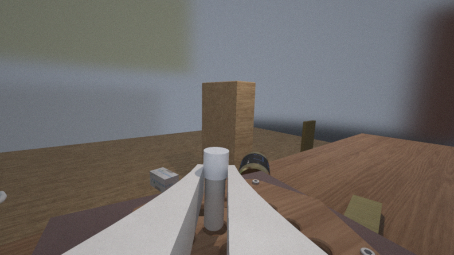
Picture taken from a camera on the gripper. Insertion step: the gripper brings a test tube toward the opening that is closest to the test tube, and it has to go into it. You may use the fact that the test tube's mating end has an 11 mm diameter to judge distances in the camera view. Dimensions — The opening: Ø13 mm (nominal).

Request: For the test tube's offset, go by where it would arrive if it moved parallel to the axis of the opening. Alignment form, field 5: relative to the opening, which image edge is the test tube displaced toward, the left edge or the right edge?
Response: Left edge
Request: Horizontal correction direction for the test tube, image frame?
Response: right
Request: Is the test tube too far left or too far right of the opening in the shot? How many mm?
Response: Left, 1.1 mm
